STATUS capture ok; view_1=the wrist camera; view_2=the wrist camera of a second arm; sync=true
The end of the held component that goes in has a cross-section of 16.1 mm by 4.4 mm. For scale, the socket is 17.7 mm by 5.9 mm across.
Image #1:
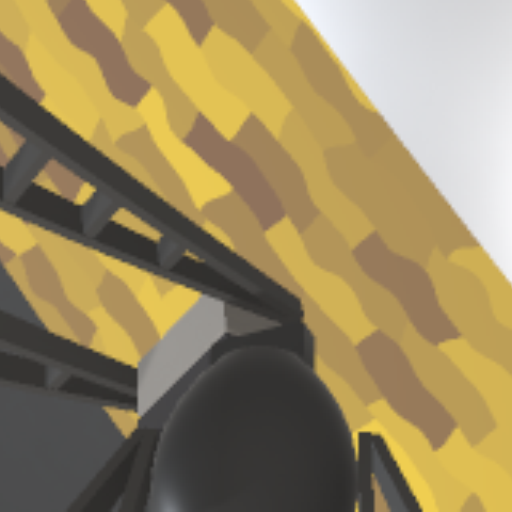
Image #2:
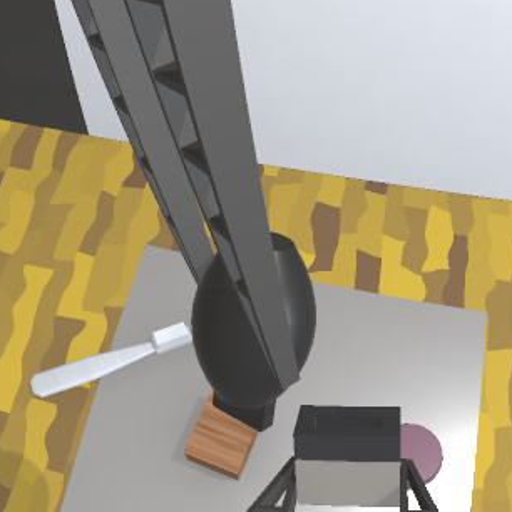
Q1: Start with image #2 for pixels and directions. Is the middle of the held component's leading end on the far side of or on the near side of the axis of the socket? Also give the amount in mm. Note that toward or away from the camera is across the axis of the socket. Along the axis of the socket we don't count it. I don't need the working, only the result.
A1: near side, 6 mm

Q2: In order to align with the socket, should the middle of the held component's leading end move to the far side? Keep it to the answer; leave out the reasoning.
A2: yes

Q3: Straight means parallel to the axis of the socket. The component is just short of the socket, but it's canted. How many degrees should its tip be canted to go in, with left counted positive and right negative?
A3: -10°

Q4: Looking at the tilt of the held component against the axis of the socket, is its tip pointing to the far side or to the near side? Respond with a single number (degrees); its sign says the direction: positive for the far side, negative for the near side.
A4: 3

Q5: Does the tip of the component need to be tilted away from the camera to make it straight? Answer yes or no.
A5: no

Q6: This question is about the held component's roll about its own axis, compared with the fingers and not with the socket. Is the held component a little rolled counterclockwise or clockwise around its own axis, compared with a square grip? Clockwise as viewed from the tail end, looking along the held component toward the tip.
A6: counterclockwise

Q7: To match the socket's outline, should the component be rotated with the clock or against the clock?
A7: against

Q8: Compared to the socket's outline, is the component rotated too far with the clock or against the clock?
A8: with

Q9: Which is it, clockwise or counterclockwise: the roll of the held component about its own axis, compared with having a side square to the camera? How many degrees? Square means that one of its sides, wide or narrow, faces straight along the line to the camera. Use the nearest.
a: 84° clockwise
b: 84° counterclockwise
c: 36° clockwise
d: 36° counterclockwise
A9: c
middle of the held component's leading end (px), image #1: (263, 338)
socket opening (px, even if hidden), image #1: (219, 425)
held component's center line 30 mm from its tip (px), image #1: (254, 495)
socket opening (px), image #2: (348, 420)
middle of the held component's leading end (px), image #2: (241, 416)
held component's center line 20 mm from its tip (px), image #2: (249, 348)
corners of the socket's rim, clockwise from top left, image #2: (316, 414), (382, 415), (381, 427), (313, 425)
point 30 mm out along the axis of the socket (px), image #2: (346, 318)
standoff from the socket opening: 6 mm
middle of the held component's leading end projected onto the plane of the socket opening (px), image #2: (243, 436)
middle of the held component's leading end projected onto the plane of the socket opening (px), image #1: (260, 313)

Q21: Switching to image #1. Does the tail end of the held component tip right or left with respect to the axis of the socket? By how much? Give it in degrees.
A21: left, 7°
